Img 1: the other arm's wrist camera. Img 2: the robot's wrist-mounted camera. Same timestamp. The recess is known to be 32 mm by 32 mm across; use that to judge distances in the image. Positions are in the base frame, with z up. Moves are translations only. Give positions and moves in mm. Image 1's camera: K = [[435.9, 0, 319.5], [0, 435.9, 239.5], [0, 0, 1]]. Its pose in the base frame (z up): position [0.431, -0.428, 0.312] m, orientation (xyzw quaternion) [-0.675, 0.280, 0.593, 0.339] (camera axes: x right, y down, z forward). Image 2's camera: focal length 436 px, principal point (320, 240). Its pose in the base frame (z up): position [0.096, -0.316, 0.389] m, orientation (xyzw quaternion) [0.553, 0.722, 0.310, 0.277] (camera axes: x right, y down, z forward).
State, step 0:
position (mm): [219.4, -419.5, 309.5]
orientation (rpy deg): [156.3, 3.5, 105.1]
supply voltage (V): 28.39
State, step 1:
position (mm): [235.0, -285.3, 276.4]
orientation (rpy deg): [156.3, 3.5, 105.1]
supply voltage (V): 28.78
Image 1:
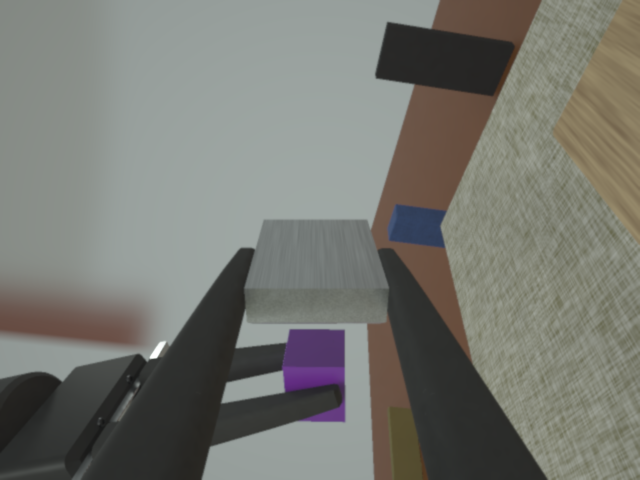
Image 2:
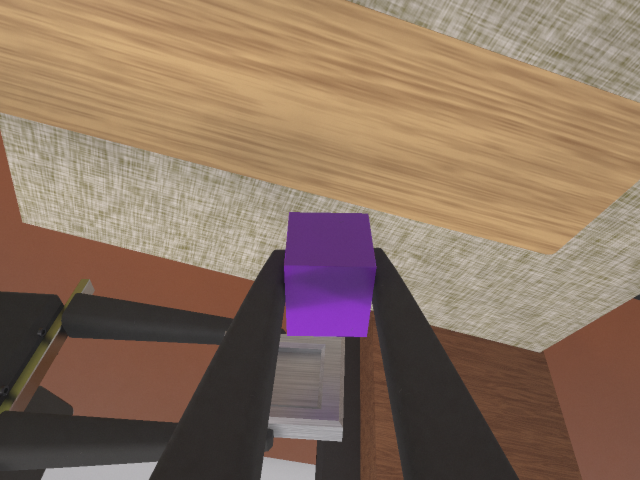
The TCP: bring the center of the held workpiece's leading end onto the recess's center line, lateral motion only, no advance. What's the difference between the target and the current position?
[4.6, -18.3, -0.3]
